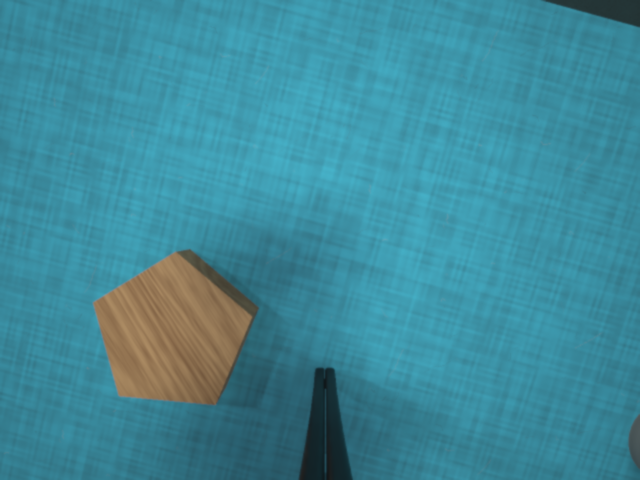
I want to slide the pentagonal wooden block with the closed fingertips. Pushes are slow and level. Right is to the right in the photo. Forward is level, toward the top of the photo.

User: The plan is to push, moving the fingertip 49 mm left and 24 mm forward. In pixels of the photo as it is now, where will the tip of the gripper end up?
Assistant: (222, 323)

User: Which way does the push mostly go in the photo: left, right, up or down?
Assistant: left

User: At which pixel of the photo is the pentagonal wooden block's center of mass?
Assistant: (178, 329)

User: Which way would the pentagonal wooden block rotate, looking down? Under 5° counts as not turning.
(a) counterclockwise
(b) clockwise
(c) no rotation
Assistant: a

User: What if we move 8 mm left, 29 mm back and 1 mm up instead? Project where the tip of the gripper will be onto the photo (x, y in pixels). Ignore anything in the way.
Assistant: (308, 434)

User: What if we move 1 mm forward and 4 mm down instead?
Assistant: (324, 369)
